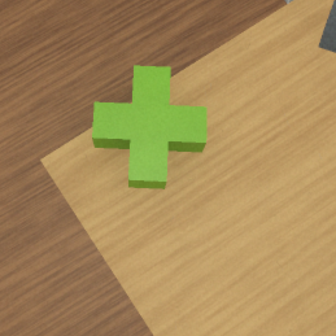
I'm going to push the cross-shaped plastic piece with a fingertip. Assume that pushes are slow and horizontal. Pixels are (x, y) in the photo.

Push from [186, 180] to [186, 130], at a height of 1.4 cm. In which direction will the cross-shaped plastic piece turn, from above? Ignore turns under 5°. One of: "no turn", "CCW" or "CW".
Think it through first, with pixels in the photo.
In the photo, it goes mostly up.
The center of mass is at [149, 127].
The push's line passes right of the center of mass.
Pushing up, right of the center of mass, turns it counterclockwise.
Answer: CCW
